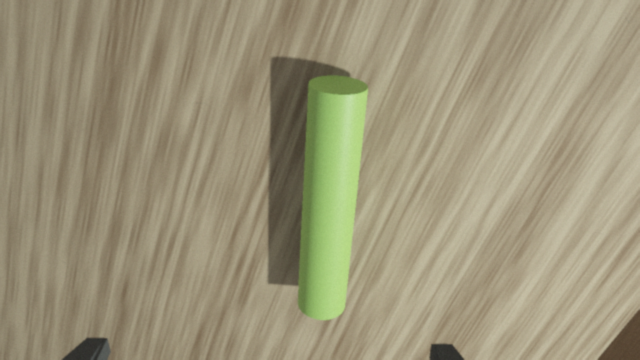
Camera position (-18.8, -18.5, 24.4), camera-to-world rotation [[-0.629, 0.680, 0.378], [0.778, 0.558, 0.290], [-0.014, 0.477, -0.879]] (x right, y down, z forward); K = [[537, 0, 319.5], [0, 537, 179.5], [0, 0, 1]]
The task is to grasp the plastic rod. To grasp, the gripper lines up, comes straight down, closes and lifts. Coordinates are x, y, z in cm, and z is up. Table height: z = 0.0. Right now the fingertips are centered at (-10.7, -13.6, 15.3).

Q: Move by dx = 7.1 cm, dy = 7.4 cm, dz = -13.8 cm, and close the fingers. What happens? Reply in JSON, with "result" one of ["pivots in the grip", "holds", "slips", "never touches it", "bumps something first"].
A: {"result": "holds"}

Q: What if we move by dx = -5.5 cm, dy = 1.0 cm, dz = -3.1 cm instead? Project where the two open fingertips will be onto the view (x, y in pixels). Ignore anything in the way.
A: (295, 148) and (594, 153)

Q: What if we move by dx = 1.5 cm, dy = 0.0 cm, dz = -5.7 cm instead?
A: (148, 244) and (370, 248)
